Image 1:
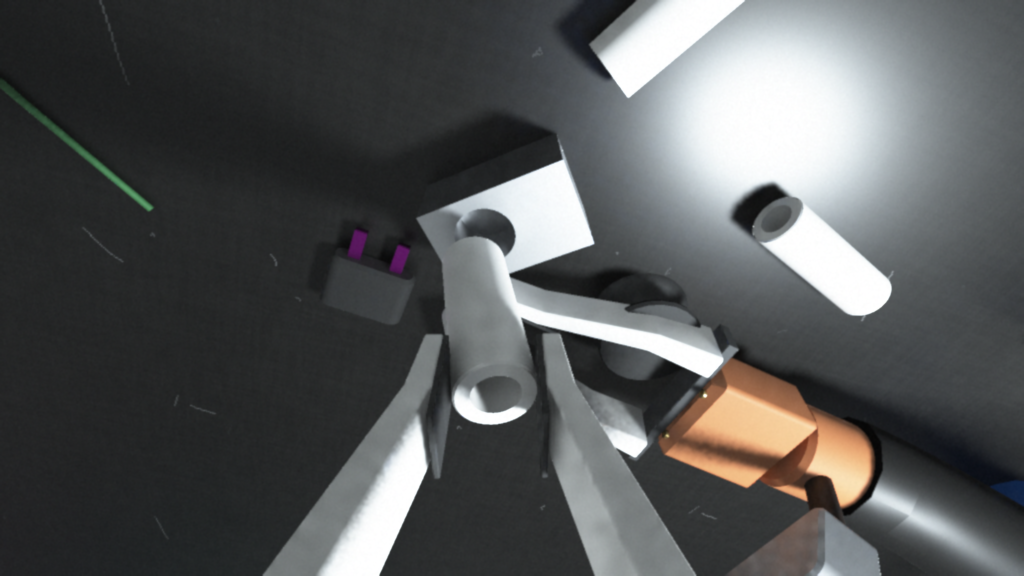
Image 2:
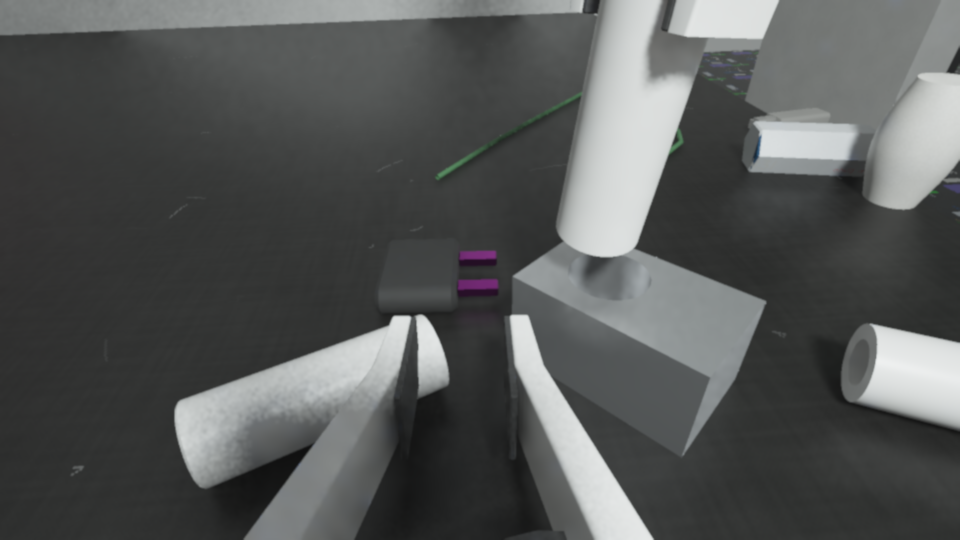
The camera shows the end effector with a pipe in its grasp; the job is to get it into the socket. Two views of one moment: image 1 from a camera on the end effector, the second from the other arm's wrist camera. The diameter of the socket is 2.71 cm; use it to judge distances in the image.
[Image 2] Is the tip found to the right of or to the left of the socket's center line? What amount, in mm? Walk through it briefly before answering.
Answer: Tip at (596, 229), socket at (609, 274)
Gap along the axis ≈ 16.3 mm
Pushed straight in, it lands at (591, 271)
Its miss has a component of 18.1 px left
Scale that way ≈ 3.06 px/mm
Offset = 18.1 / 3.06 = 5.9 mm
=> left, 5.9 mm
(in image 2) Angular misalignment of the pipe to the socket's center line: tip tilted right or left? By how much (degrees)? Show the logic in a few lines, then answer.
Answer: Tip at (596, 229)
50 mm back along its center line: (639, 72)
If it were straight, that would be at (618, 63)
The difference has a component of 22.1 px right
At about 4.06 px/mm, that's 22.1 / 4.06 = 5.4 mm
Its rear end leans asin(5.4 / 50) = 6° that way, so its tip points left
=> left, 6 deg
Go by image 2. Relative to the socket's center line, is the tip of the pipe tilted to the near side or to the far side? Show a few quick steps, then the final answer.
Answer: If it were straight, the pipe would be seen about 60° from end-on
It's seen about 54° from end-on
Its rear end leans 60 - 54 = 6° to the near side, so its tip points to the far side
=> far side
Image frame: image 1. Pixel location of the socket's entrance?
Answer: (485, 236)
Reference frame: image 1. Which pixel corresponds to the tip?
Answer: (473, 264)
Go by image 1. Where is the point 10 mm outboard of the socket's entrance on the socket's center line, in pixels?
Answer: (484, 248)
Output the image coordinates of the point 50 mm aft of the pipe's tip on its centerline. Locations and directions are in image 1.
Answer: (486, 340)
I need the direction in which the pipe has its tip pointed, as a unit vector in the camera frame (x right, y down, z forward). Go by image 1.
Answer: [-0.15, -0.55, 0.82]
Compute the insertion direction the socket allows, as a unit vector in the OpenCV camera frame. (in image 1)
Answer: [0.00, -0.57, 0.82]
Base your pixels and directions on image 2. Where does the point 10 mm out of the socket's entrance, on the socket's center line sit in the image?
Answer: (613, 249)
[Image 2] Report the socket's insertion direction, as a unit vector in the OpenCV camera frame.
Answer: [0.02, 0.81, 0.58]
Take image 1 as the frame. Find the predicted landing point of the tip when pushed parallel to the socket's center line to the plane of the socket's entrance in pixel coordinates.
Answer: (475, 244)
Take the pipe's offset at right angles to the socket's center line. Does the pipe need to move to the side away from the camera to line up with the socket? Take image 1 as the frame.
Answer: No
